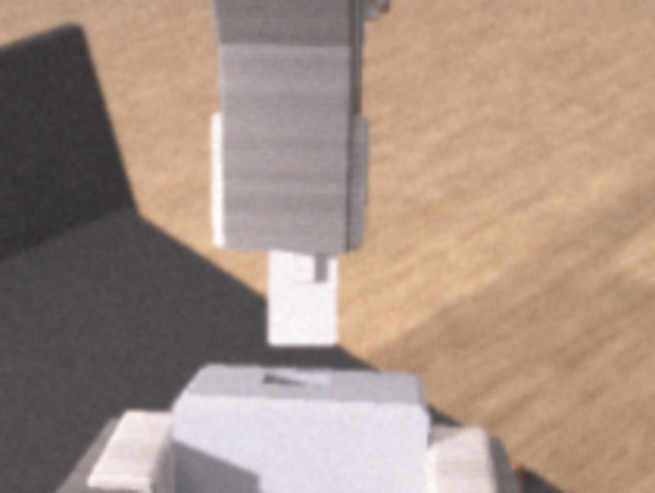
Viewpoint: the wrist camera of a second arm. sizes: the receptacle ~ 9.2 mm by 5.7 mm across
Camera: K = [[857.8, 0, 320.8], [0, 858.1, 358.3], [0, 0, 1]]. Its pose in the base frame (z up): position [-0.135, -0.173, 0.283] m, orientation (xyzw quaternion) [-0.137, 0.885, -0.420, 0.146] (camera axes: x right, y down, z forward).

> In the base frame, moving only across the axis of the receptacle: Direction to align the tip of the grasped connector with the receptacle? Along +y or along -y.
+y
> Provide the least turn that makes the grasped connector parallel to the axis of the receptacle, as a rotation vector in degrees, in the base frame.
[0, 0, 0]
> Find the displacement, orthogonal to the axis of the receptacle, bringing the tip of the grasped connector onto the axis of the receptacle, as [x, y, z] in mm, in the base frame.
[-0.2, 2.1, 1.0]
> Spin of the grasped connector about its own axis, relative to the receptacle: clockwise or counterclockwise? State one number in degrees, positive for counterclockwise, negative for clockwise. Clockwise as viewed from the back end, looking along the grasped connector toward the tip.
+6
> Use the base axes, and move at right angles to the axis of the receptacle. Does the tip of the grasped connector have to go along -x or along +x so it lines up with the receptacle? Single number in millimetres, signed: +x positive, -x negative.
-0.2
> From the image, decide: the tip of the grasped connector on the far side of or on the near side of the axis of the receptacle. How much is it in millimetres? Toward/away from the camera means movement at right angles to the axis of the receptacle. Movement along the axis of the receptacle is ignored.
Far side, 2.2 mm
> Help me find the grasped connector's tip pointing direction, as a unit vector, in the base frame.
[0.00, 0.42, -0.91]
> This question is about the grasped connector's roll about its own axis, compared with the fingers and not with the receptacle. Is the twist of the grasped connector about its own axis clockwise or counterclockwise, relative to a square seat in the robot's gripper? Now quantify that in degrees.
Counterclockwise, 6°
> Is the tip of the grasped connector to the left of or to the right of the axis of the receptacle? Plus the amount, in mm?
Right, 0.7 mm
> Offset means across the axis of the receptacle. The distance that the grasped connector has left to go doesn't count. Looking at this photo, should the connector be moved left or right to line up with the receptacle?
It should be moved left.
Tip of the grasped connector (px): x=301, y=340
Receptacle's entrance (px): x=295, y=379
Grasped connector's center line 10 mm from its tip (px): x=303, y=270
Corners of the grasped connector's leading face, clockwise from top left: x=270, y=335, x=332, y=336, x=334, y=345, x=269, y=344
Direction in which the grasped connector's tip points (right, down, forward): [-0.02, 0.97, 0.26]
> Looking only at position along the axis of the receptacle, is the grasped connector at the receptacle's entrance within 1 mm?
No
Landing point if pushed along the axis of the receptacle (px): x=301, y=375
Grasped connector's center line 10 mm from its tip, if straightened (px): x=303, y=270
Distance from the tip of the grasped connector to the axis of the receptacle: 2.3 mm
